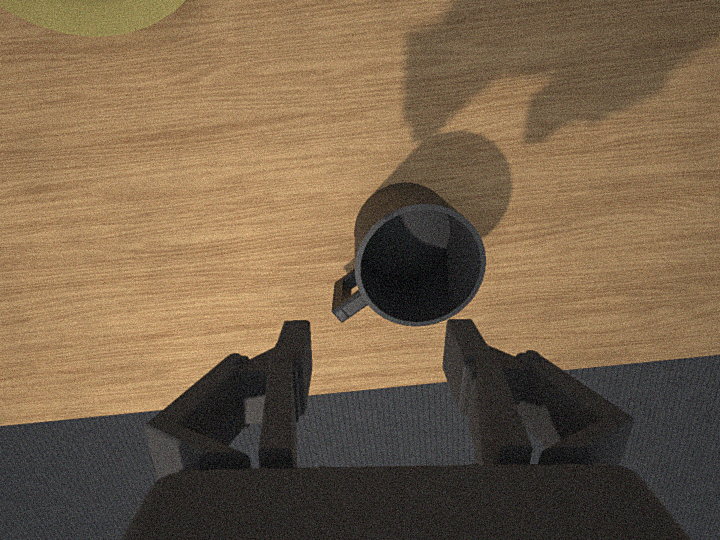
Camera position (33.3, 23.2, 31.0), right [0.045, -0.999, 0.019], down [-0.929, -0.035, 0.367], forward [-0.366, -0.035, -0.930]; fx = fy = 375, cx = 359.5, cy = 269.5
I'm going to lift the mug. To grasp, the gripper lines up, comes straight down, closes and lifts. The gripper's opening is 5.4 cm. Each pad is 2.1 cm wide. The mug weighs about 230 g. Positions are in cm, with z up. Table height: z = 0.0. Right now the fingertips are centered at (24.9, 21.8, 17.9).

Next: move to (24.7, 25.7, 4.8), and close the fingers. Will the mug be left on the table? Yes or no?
Yes

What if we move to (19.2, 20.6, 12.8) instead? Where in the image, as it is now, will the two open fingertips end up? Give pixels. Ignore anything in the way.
(341, 381) and (432, 380)

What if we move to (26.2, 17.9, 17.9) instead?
(411, 320) and (546, 319)

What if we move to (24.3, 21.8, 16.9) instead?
(314, 345) and (436, 344)

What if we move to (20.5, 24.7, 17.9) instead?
(247, 429) and (368, 427)
